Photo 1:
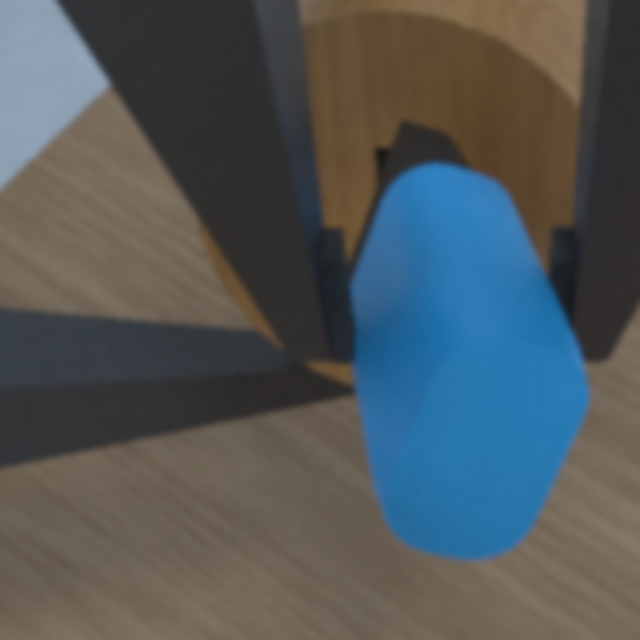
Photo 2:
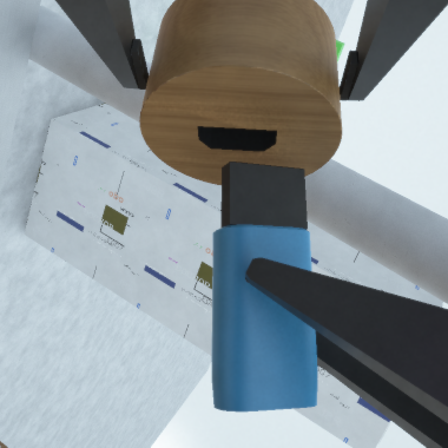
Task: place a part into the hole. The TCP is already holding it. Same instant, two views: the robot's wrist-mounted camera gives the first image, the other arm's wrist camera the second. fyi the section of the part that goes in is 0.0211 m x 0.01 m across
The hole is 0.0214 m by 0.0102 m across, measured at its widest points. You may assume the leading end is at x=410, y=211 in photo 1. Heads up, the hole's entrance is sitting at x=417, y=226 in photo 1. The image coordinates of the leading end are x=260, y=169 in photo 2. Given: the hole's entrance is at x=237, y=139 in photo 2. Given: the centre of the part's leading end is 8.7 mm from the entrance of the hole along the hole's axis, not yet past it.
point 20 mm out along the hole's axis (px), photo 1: x=387, y=306
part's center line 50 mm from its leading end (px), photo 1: x=476, y=424
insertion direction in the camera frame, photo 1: [0.16, -0.57, 0.81]
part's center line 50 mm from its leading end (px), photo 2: x=265, y=381
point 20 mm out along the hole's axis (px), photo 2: x=232, y=204
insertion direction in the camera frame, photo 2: [0.05, -0.76, 0.65]
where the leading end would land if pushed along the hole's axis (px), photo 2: x=261, y=142
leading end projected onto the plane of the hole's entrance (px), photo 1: x=422, y=178
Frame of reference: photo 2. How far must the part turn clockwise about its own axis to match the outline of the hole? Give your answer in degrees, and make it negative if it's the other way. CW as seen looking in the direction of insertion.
-21
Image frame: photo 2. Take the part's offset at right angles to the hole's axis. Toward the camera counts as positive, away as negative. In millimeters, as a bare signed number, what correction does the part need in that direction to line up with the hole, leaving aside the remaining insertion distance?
0.8
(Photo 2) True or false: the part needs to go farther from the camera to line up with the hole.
False
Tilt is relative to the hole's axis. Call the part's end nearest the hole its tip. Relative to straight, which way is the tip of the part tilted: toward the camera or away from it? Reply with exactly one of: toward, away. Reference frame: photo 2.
toward
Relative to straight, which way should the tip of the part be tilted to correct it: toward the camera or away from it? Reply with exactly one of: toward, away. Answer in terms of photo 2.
away
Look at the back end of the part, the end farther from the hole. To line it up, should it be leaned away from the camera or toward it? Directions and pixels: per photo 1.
Away
